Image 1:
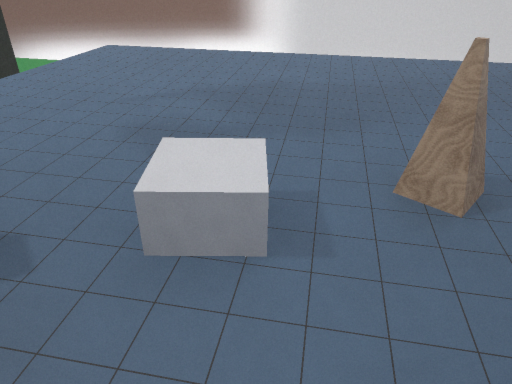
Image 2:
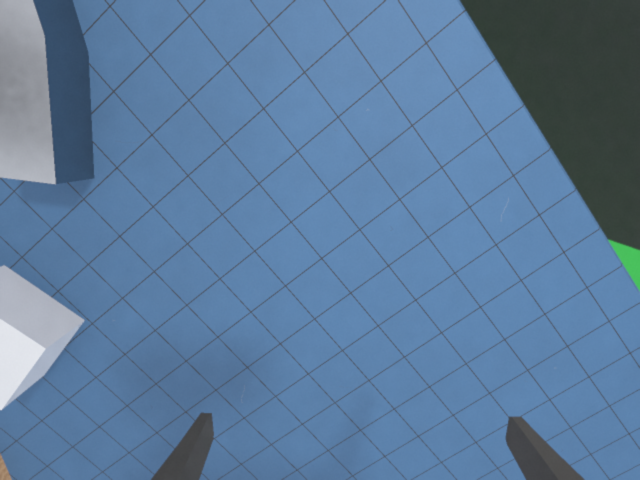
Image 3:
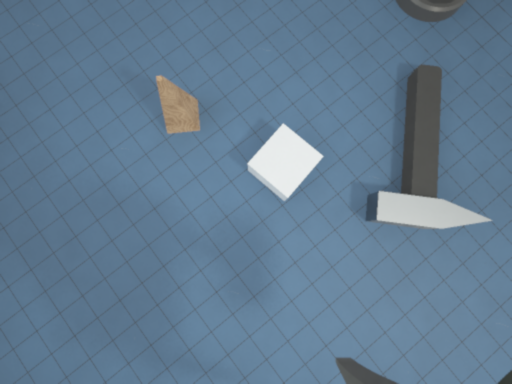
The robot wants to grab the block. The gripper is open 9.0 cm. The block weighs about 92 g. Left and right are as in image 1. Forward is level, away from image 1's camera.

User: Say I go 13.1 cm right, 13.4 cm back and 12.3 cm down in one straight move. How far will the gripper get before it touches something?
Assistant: About 15.8 cm
